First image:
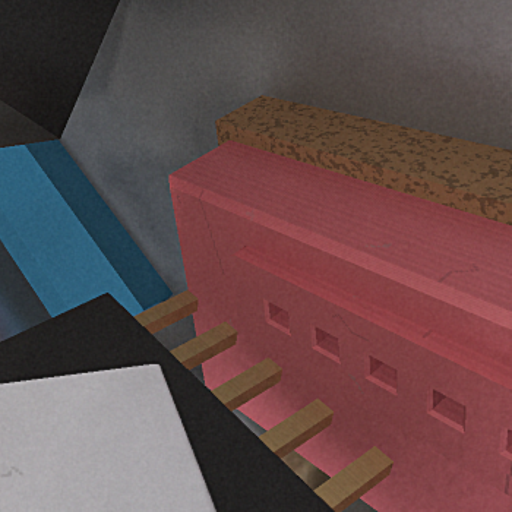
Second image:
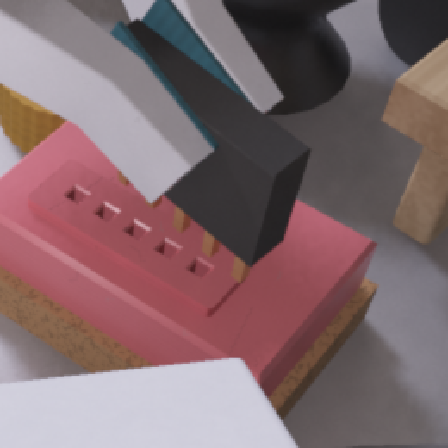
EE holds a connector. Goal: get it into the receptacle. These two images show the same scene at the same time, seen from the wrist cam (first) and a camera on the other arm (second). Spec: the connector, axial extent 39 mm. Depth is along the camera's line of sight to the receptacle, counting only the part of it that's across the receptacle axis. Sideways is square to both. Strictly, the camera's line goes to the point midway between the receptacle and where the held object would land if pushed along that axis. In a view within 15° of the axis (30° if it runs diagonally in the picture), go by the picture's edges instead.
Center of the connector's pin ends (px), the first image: (274, 369)
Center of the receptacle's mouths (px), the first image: (380, 374)
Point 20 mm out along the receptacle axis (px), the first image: (271, 470)
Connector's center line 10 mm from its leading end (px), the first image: (217, 403)
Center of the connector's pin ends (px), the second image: (181, 226)
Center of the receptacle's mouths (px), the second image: (136, 229)
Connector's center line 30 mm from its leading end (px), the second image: (197, 127)
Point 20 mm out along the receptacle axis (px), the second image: (146, 161)
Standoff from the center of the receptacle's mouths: 7.8 mm
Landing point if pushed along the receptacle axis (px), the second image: (176, 252)
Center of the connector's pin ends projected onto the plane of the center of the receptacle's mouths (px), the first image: (312, 338)
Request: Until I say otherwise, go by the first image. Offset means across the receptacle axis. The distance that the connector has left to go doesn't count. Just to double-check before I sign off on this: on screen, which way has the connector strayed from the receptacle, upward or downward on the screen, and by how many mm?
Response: Upward, 8.2 mm
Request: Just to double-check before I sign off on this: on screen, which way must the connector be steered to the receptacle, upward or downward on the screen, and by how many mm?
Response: Downward, 8.2 mm
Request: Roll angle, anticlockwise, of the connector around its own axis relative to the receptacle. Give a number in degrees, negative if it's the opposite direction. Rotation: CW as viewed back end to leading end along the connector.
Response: -9
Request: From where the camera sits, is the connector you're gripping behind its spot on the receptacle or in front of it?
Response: Behind
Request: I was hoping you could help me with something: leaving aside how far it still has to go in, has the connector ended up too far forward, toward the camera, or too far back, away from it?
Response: back
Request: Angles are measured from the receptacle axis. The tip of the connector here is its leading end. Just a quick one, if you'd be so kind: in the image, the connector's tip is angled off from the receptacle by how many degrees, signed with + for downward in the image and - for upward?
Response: +6°
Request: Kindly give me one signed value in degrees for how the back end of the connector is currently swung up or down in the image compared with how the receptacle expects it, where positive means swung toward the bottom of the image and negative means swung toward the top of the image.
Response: -6°
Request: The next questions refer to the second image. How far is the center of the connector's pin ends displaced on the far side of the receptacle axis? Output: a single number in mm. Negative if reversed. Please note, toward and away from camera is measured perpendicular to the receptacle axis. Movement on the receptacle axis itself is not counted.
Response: -4.5
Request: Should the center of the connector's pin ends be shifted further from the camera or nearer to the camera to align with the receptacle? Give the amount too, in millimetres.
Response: Further, 4.5 mm
